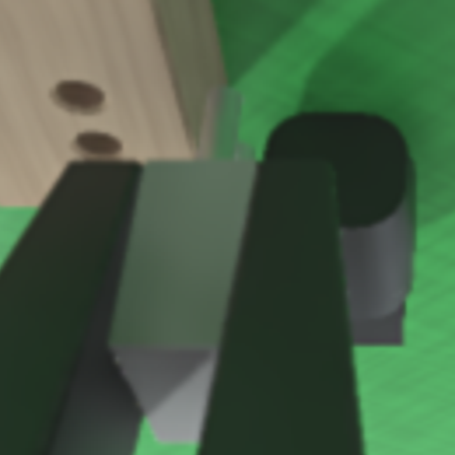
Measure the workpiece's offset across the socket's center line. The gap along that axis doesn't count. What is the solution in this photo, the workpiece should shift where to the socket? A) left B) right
A
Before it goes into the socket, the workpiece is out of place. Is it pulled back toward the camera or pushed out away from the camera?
Pulled back
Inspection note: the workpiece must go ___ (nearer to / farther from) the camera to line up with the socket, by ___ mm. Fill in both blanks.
Farther from, 6.4 mm
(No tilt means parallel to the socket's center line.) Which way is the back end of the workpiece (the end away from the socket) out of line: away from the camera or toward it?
Toward it
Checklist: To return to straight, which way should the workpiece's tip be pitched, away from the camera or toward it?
The tip should be pitched 3° toward the camera.
